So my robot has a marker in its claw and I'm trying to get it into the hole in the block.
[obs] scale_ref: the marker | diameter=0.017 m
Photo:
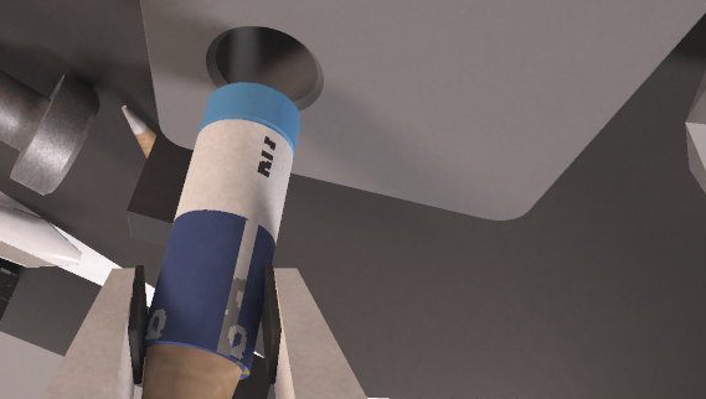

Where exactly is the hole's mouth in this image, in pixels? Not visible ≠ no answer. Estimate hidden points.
(263, 73)

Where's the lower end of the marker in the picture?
(253, 111)

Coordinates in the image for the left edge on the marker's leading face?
(213, 100)

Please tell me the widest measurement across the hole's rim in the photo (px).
105

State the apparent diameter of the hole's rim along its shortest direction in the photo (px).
73

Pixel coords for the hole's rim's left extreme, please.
(213, 57)

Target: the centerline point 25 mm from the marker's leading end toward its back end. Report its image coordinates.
(225, 232)

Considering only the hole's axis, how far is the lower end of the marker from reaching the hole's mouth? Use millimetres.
9.7 mm

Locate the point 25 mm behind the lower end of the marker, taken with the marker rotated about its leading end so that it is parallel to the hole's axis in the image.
(214, 230)

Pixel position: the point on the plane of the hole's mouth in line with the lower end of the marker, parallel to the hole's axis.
(267, 70)

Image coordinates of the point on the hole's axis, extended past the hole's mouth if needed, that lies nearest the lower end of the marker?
(250, 114)

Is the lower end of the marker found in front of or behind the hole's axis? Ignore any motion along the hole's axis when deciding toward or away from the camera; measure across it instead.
in front

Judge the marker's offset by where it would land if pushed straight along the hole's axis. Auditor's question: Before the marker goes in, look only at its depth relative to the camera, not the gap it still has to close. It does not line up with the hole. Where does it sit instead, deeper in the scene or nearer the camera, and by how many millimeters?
Nearer the camera, 1.1 mm

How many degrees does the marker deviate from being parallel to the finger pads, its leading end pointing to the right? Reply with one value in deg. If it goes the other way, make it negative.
13

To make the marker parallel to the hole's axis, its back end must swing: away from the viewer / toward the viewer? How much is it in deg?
1 degree away

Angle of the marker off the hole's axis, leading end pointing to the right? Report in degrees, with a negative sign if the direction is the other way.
-4
